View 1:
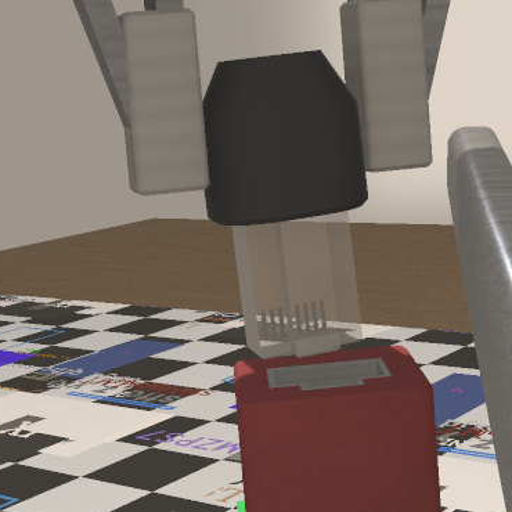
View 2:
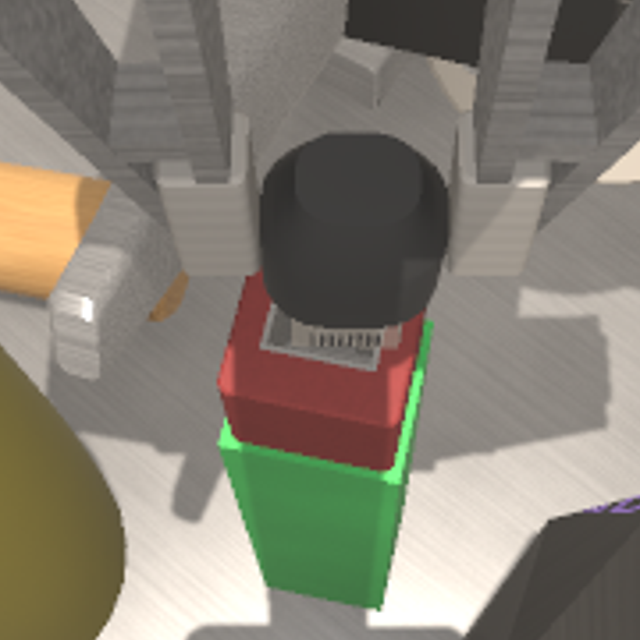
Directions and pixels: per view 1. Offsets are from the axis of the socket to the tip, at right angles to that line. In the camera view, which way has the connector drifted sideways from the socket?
To the left
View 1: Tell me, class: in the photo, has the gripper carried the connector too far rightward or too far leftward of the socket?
It has carried it too far leftward.
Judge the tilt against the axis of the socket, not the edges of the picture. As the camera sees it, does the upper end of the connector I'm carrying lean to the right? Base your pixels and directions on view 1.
No
